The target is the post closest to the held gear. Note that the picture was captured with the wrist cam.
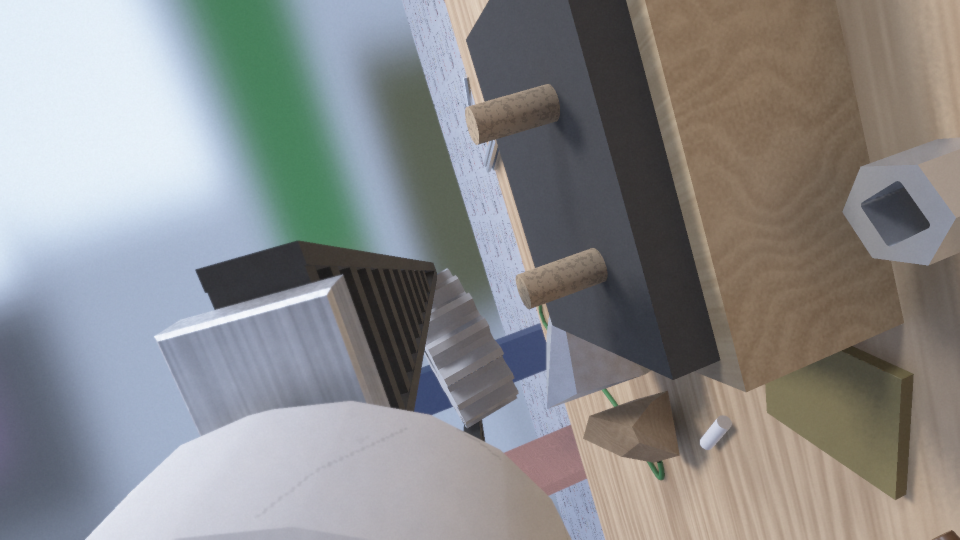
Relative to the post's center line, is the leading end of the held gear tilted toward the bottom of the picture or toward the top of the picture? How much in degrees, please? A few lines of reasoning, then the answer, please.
Leading end at (479, 333)
10 mm back along its center line: (453, 347)
If it were straight, that would be at (451, 343)
The difference has a component of 4.7 px toward the bottom of the picture
At about 3.07 px/mm, that's 4.7 / 3.07 = 1.5 mm
Its tail end leans asin(1.5 / 10) = 9° that way, so its leading end points toward the top of the picture
So: 9 degrees up
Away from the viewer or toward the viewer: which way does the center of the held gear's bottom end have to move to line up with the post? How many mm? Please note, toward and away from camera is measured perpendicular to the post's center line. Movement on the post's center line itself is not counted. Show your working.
Leading end at (479, 333), post at (523, 292)
Gap along the axis ≈ 17.9 mm
Pushed straight on, it lands at (529, 314)
Its miss has a component of 2.3 px away from the viewer
Scale that way ≈ 0.76 px/mm
Offset = 2.3 / 0.76 = 3.0 mm
So: 3.0 mm toward
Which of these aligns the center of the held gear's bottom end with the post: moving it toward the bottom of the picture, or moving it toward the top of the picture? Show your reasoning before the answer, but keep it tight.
Leading end at (479, 333), post at (523, 292)
Gap along the axis ≈ 17.9 mm
Pushed straight on, it lands at (529, 314)
Its miss has a component of 23.4 px toward the bottom of the picture
Scale that way ≈ 2.99 px/mm
Offset = 23.4 / 2.99 = 7.8 mm
So: Up
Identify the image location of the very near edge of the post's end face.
(527, 289)
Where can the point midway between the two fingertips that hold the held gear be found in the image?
(452, 344)
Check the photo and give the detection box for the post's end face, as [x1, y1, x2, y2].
[515, 274, 531, 309]
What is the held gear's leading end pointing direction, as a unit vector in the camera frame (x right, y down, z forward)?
[0.86, -0.46, 0.19]
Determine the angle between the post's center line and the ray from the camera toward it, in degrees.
75
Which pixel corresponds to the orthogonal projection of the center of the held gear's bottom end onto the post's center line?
(473, 310)
